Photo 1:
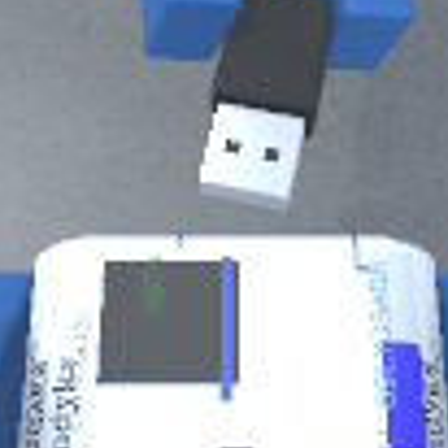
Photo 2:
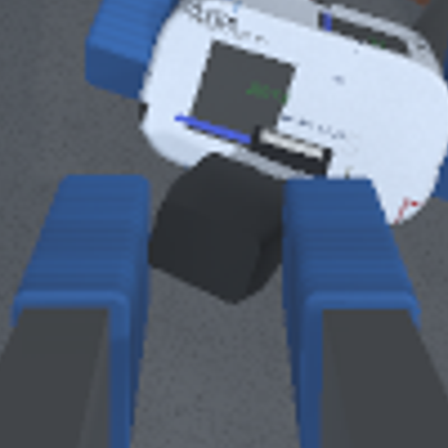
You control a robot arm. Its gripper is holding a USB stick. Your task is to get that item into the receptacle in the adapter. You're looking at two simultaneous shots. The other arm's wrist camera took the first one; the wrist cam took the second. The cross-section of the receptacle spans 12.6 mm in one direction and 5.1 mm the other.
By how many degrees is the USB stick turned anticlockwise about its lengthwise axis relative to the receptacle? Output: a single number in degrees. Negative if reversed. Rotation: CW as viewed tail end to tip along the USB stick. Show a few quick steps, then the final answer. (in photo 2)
Across its tip, its midline runs from [233, 160] to [311, 194]
Matched to the receptacle, that would run from [233, 161] to [311, 193]
So it's rolled about 1° clockwise
Answer: -1
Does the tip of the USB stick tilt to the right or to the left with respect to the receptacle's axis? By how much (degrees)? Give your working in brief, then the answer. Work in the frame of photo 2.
Tip at [272, 177]
30 mm back along its center line: [204, 248]
If it were straight, that would be at [259, 268]
The difference has a component of 57.1 px to the left
At about 8.83 px/mm, that's 57.1 / 8.83 = 6.5 mm
Its tail end leans asin(6.5 / 30) = 13° that way, so its tip points to the right
Answer: Right, 13 degrees
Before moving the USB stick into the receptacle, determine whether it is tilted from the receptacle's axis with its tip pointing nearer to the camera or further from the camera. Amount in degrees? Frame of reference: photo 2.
Further, 2 degrees
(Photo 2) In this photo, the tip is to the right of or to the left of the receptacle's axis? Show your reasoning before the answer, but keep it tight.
Tip at [272, 177], receptacle at [290, 152]
Gap along the axis ≈ 12.3 mm
Pushed straight in, it lands at [275, 149]
Its miss has a component of 14.6 px to the left
Scale that way ≈ 6.62 px/mm
Offset = 14.6 / 6.62 = 2.2 mm
Answer: Left
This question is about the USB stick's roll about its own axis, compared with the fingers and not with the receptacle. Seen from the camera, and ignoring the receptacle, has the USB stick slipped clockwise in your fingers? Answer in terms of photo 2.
Yes
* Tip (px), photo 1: [243, 196]
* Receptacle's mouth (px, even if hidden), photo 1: [226, 286]
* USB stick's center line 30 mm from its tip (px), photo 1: [287, 9]
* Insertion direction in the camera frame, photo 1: [0.00, 0.88, -0.48]
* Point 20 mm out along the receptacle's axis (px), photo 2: [285, 200]
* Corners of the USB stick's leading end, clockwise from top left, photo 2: [238, 146], [316, 179], [306, 208], [228, 174]
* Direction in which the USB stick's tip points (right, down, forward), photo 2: [0.30, -0.07, 0.95]
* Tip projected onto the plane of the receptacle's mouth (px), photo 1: [243, 287]
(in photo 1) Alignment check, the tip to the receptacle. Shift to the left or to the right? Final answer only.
Left
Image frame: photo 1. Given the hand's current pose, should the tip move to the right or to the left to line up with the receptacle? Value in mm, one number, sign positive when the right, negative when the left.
-2.2
